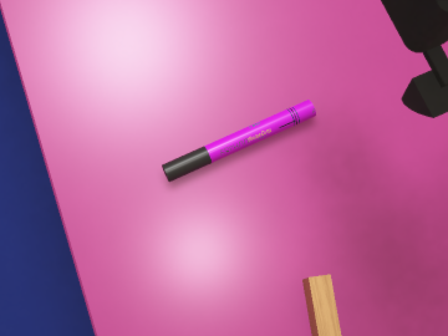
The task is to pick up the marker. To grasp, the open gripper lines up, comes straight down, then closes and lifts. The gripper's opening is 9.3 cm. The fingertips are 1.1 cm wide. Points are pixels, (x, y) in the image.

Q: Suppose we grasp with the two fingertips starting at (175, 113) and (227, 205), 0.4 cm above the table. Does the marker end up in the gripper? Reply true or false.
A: true
